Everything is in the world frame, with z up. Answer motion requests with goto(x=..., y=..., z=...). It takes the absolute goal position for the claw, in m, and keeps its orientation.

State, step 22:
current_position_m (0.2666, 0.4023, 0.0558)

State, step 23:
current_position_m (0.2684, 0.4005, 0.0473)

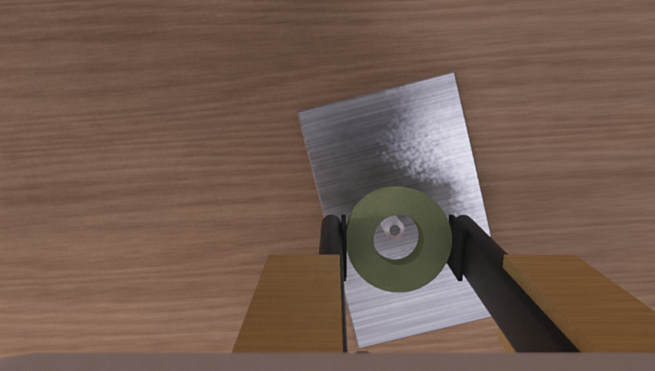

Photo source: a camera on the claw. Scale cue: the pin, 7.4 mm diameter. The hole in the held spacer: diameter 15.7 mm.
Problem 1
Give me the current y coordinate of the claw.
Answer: 0.4005 m

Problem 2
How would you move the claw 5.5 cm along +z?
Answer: goto(x=0.2684, y=0.4005, z=0.1023)
